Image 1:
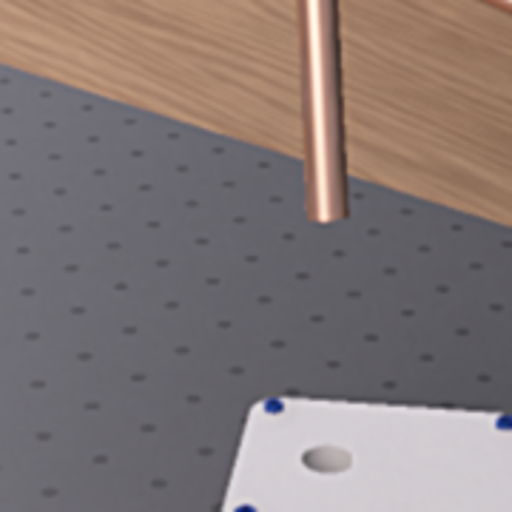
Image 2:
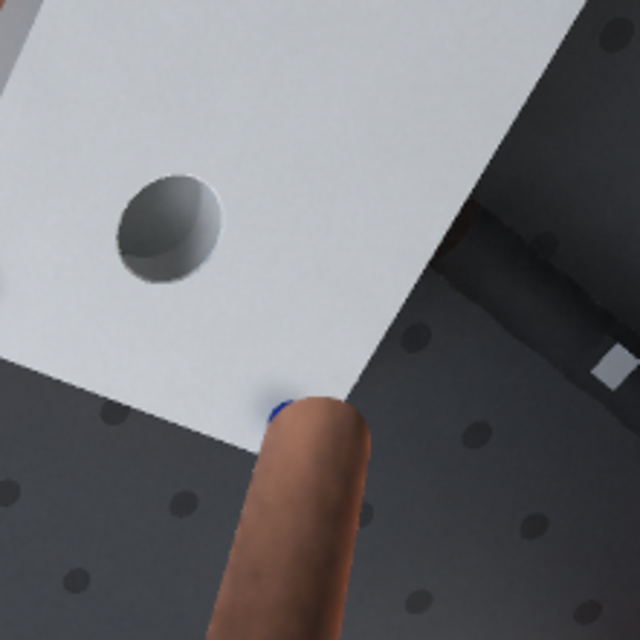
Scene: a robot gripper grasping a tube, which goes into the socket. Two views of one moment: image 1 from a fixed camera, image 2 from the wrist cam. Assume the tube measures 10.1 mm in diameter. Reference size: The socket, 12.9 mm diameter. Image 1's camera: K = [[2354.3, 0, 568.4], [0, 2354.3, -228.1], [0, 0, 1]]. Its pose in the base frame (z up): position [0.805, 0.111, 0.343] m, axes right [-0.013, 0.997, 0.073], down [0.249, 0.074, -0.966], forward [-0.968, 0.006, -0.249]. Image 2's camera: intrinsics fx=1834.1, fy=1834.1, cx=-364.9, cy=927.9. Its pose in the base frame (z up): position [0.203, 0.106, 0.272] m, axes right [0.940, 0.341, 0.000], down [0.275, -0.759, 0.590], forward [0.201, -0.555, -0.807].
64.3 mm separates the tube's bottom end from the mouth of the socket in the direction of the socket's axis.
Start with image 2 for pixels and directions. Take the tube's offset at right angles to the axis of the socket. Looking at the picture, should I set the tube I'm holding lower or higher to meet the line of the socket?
higher
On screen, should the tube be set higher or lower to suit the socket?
higher
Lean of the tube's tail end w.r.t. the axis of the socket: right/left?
Left
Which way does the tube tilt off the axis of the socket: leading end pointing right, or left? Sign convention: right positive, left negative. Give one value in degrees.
21
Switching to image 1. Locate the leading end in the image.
(328,218)
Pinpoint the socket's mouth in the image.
(328,458)
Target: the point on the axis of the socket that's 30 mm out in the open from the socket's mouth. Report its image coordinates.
(334,348)
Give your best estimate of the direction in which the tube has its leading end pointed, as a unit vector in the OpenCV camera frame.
[0.06, 0.99, -0.09]
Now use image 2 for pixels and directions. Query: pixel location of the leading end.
(315,446)
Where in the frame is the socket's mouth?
(170,229)
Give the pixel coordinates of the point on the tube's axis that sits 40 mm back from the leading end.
(275,622)
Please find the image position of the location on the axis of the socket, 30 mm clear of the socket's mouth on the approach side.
(232,304)
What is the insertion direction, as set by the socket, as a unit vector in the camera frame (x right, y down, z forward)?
[0.00, -0.59, 0.81]
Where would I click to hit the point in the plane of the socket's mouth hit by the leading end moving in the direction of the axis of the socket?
(164,255)
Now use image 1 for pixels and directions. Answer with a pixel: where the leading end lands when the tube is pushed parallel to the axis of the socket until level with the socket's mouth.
(315,459)
